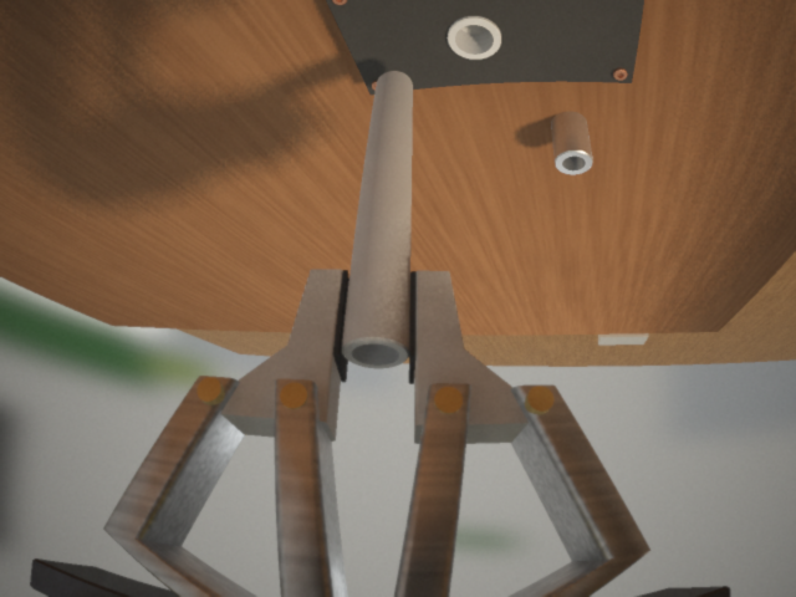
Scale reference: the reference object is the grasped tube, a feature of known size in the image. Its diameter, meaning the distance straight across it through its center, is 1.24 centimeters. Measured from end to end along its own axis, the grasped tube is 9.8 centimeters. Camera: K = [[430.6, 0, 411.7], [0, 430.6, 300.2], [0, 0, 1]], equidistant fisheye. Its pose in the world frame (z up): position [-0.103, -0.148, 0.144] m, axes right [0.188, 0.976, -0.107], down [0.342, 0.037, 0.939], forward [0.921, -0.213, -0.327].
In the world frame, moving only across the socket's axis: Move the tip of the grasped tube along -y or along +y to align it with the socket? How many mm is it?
27 mm +y

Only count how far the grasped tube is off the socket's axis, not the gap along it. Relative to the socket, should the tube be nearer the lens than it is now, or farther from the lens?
Nearer

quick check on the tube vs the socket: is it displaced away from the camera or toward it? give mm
away from the camera, 12 mm

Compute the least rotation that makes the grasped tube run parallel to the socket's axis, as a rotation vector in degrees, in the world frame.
[8, 13, 0]

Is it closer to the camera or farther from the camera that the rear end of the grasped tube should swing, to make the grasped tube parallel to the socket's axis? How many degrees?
15° farther

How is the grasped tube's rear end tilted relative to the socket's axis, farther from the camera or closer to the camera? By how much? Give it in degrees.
15° closer

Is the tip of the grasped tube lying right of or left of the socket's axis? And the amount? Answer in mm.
25 mm left

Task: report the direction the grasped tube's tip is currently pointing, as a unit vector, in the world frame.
[0.23, -0.14, -0.96]

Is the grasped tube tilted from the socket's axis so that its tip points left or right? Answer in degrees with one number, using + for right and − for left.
-5

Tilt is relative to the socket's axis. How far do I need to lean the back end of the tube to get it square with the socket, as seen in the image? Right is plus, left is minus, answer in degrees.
-5°

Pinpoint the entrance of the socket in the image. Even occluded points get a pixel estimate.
(474, 40)

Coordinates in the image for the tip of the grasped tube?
(394, 86)

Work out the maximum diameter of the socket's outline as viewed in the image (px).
39

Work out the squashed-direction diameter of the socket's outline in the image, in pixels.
29

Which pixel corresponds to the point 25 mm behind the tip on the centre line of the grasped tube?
(391, 125)

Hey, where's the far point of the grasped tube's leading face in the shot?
(393, 102)

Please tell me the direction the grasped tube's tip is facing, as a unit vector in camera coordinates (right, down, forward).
[0.01, -0.83, 0.56]

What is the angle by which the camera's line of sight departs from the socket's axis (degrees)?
36

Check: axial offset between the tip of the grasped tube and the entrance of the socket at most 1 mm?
no

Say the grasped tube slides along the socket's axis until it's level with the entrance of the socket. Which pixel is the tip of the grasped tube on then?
(400, 57)

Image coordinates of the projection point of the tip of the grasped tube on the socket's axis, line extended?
(473, 69)
